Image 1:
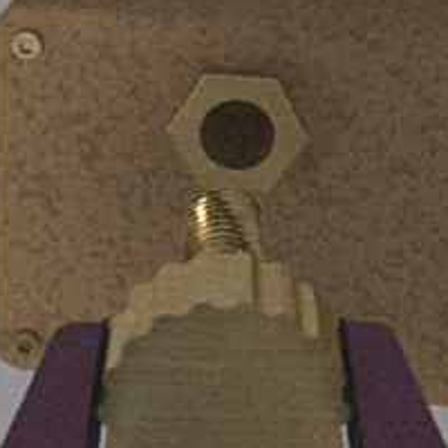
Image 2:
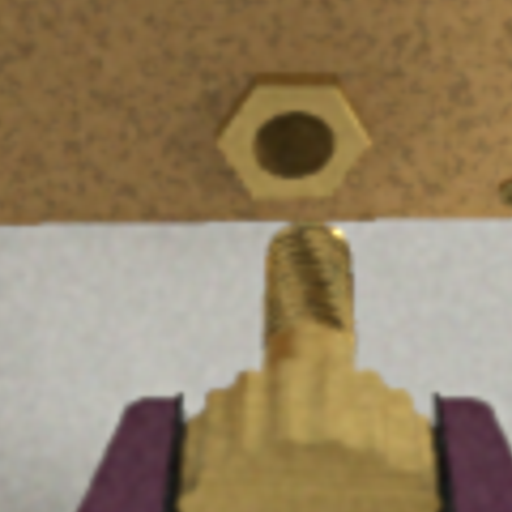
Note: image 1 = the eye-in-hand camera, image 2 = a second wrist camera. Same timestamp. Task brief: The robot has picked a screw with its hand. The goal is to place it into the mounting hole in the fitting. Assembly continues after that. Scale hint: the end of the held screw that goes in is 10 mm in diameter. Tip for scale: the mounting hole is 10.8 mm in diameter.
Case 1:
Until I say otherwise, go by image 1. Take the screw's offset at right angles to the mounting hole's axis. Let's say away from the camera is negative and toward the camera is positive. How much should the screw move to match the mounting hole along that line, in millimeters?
+1.5 mm

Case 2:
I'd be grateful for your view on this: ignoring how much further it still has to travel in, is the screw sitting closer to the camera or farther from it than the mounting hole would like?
farther

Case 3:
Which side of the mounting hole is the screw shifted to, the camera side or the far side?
The far side, 1.5 mm.

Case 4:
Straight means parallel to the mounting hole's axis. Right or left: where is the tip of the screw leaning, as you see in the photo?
left
